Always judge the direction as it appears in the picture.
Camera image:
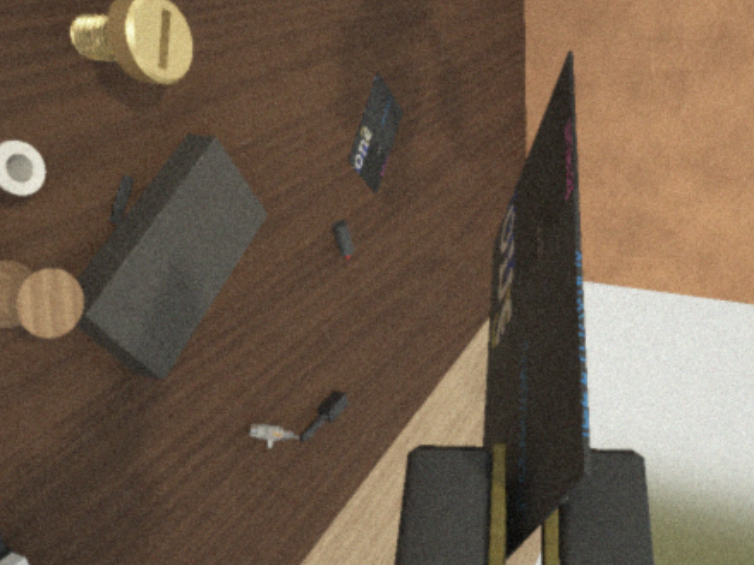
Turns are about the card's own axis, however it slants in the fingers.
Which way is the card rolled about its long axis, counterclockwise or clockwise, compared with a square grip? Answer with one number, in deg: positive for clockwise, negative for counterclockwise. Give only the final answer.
+17
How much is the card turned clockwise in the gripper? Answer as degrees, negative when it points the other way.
+17
